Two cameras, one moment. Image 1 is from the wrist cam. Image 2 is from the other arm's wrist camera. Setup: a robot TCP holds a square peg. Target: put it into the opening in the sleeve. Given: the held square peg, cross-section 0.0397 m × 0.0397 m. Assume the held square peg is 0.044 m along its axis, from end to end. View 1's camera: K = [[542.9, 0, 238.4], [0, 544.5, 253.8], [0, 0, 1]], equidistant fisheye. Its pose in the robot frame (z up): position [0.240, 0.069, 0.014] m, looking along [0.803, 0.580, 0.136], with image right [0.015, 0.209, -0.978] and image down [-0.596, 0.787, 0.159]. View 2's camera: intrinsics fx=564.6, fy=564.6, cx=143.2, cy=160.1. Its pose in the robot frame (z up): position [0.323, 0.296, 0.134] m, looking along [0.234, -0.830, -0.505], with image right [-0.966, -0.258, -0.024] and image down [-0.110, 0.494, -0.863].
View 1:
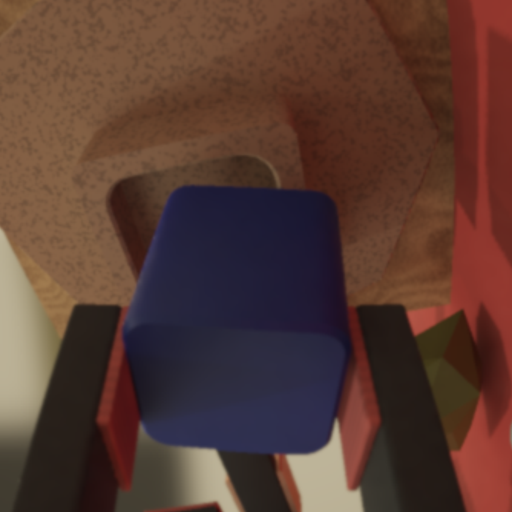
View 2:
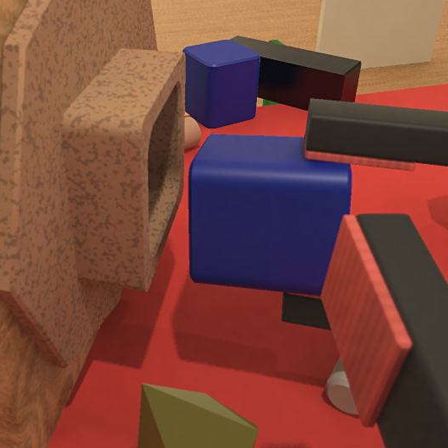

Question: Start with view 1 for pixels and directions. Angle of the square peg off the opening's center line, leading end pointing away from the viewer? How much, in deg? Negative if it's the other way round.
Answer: -1
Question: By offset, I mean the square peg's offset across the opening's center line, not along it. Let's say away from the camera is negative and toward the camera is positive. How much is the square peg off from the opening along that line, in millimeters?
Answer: +3.9 mm
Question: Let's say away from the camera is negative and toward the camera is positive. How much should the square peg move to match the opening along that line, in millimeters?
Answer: -3.9 mm
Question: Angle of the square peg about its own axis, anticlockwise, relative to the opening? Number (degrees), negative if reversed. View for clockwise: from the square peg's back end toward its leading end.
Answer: -12
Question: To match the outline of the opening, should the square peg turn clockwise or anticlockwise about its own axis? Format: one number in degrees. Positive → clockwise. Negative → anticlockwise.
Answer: -12
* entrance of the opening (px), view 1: [203, 239]
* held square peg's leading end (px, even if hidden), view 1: [251, 254]
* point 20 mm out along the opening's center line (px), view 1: [197, 288]
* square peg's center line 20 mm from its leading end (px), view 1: [244, 311]
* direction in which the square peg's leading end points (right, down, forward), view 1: [0.09, -0.61, 0.79]
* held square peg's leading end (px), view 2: [200, 204]
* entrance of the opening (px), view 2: [166, 166]
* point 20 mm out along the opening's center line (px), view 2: [230, 174]
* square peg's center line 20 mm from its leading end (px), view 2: [263, 208]
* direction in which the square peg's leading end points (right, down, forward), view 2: [-0.96, -0.05, 0.27]
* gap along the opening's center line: 10.9 mm
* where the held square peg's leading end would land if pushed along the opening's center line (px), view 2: [167, 200]
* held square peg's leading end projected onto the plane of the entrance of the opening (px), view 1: [251, 229]
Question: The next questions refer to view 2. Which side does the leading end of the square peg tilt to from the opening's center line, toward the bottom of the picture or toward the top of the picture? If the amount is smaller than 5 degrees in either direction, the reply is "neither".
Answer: neither
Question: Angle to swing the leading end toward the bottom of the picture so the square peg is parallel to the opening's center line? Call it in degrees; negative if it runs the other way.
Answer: -4
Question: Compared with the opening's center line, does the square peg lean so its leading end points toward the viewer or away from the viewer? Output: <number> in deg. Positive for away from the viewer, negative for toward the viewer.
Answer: 2
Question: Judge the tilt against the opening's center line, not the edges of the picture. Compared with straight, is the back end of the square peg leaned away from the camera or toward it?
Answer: Toward the camera
